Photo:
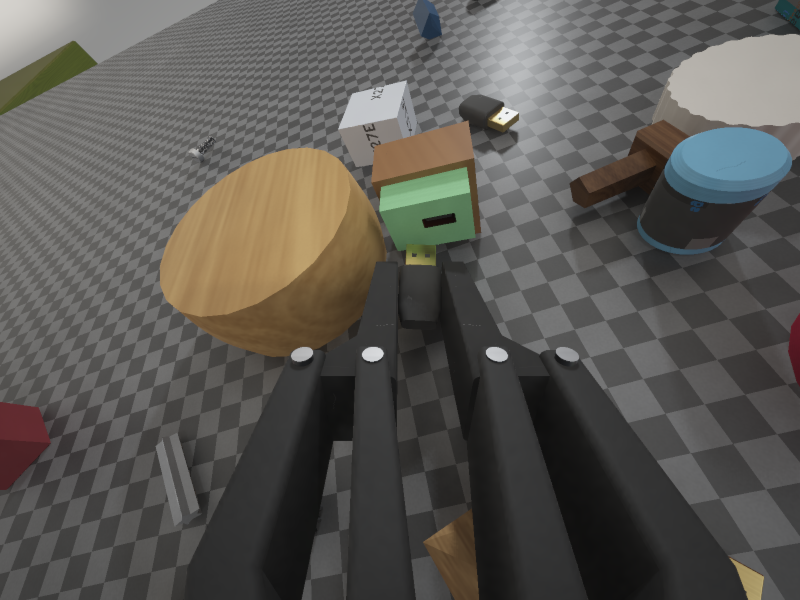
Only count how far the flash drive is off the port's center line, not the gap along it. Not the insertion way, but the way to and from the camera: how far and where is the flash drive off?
11 mm too far from the camera
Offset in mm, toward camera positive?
-11 mm
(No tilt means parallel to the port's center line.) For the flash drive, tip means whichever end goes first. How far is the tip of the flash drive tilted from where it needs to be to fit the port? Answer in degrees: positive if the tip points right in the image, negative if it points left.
+2°
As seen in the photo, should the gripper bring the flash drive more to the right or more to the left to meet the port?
It should bring it more to the right.
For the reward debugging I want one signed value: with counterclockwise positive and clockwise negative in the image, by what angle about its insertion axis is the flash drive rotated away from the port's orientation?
-17°
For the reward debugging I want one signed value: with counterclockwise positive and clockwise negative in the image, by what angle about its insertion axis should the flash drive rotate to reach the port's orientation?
17°
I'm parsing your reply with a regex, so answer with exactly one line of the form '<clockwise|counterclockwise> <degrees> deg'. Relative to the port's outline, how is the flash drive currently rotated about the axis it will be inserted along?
clockwise 17 deg
